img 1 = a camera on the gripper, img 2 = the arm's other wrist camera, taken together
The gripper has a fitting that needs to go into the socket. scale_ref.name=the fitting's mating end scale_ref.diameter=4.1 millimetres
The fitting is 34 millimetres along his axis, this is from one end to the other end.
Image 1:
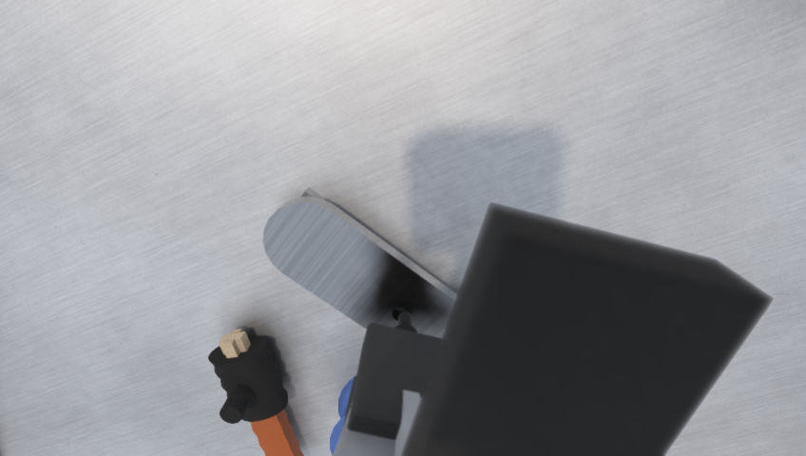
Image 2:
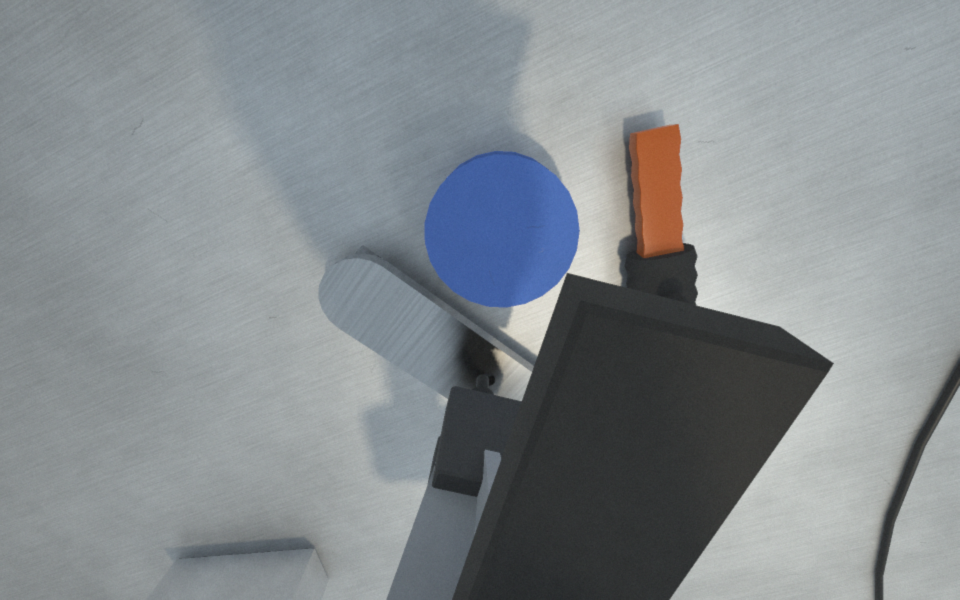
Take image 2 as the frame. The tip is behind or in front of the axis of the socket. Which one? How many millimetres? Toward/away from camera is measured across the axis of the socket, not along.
In front, 0.4 mm
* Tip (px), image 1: (405, 316)
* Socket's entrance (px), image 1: (400, 314)
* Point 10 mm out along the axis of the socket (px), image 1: (398, 333)
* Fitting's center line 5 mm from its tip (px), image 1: (404, 325)
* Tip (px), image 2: (482, 379)
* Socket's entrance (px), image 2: (487, 379)
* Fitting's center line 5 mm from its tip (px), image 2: (482, 388)
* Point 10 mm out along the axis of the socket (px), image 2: (487, 397)
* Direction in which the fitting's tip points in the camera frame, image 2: [0.03, -0.38, 0.92]
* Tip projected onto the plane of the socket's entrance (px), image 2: (482, 378)
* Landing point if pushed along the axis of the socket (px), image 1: (405, 315)
